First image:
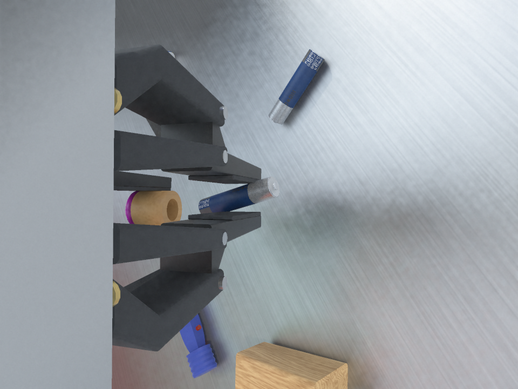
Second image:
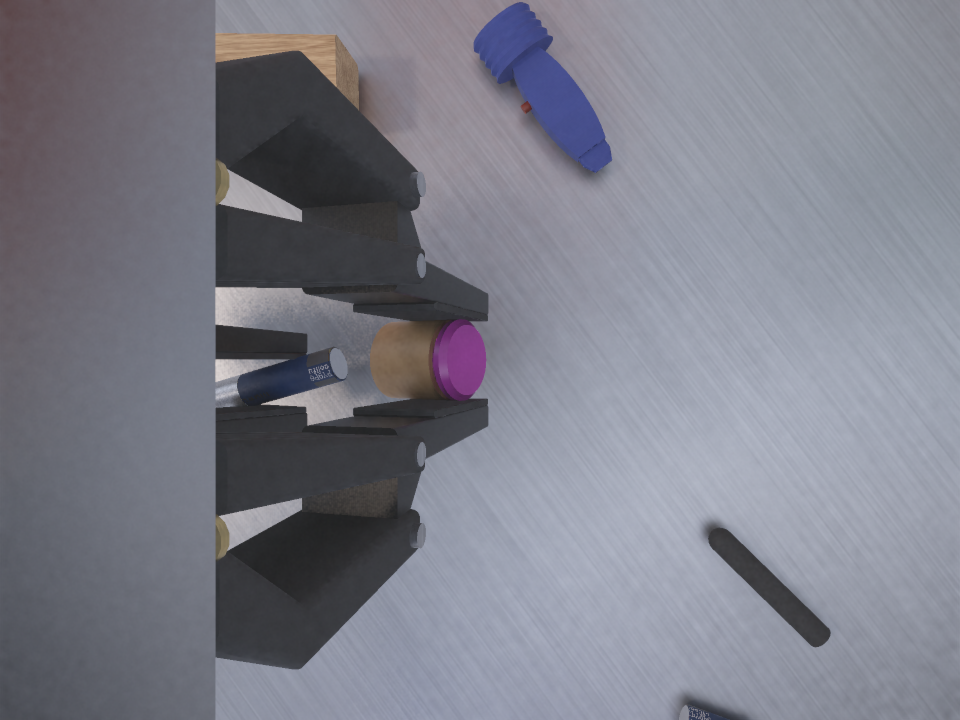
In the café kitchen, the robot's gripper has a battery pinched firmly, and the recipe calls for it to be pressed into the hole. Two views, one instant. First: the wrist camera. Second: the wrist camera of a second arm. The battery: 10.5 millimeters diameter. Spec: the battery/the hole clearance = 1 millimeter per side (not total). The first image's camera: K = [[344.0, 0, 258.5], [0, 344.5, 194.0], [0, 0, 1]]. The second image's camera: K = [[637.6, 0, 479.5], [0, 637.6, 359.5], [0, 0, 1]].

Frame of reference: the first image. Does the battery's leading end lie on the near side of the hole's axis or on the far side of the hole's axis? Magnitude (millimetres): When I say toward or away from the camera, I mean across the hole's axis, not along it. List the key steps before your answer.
The first image: tip at [204, 208], hole at [172, 209]
The second image: tip at [339, 363], hole at [395, 360]
Let g be the gap along the axis, d the offset away from the first image's camera, and s the offset downward in the first image
s ≈ -1.0 mm
In the first image it looks 16.7 mm out along the axis: 0.87 g + 0.5 d = 16.7
In the second image it looks 16.6 mm out along the axis: 0.76 g - 0.64 d + 0.02 s = 16.6
Solving: g = 20.3 mm, d = -1.9 mm
So: Near side, 1.9 mm
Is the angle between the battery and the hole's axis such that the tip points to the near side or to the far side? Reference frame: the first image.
Far side
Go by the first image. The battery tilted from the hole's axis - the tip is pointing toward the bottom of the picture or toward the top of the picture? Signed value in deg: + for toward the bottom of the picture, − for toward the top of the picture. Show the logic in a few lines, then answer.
Tip at [204, 208]
30 mm back along its center line: [250, 194]
If it were straight, that would be at [258, 209]
The difference has a component of 14.6 px toward the top of the picture
At about 1.99 px/mm, that's 14.6 / 1.99 = 7.3 mm
Its rear end leans asin(7.3 / 30) = 14° that way, so its tip points toward the bottom of the picture
So: +14
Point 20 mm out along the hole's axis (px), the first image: [205, 210]
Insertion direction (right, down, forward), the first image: [-0.96, 0.00, 0.27]
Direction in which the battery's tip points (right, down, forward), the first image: [-0.82, 0.25, 0.51]
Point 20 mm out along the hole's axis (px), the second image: [343, 360]
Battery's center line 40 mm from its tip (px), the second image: [227, 396]
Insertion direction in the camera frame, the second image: [0.84, 0.00, -0.54]
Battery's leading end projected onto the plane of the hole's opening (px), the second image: [392, 363]
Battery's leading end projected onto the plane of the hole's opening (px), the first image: [171, 208]
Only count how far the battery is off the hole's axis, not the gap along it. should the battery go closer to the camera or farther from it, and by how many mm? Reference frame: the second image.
farther from the camera, 1.6 mm
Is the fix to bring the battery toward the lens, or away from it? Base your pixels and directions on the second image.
Away from the lens, 1.6 mm.
